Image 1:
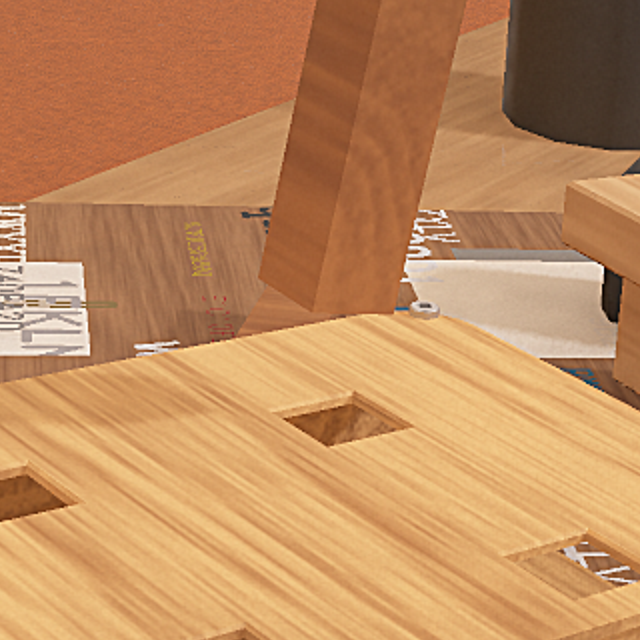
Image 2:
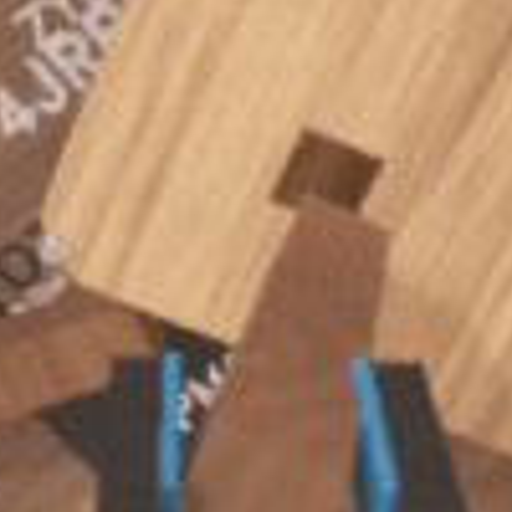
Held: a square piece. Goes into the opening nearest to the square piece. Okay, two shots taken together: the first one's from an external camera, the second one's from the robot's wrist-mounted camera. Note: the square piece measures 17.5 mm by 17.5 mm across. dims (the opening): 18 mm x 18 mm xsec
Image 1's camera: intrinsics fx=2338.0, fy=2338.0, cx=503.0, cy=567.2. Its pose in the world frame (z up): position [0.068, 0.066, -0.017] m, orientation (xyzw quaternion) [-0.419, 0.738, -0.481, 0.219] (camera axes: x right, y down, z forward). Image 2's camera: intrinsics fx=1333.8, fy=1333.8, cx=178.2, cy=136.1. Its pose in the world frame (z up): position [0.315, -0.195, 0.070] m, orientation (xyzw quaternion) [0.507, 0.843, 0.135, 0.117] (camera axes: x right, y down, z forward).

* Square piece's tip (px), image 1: (325, 296)
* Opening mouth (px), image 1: (340, 417)
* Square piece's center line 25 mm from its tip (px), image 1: (356, 159)
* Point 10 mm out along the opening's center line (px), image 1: (343, 365)
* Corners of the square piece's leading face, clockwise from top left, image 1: (257, 278), (338, 280), (393, 314), (312, 313)
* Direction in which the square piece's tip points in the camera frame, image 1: [-0.24, 0.90, 0.36]
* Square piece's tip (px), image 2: (329, 250)
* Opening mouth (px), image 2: (327, 183)
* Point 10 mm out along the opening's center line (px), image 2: (329, 202)
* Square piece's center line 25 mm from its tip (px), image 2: (314, 298)
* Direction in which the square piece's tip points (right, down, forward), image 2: [0.21, -0.24, 0.95]
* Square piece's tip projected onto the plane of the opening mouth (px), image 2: (324, 204)
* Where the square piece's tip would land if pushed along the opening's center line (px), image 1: (319, 410)
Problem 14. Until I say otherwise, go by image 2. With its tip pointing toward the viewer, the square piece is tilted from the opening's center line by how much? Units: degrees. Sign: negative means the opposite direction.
-7
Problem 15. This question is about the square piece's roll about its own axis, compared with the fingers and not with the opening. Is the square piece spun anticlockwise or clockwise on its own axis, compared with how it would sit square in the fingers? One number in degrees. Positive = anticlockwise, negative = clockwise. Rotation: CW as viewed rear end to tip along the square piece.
-23
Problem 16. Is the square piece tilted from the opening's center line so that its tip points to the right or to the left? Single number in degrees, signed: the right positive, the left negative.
8
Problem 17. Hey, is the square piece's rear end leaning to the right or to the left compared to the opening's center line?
Left
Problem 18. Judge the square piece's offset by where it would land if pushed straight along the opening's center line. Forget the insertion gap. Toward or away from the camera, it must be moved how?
Toward the camera
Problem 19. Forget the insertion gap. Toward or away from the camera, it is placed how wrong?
Too far away from the camera
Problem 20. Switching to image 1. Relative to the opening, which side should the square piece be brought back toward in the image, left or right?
Right
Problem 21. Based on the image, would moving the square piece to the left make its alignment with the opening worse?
Yes
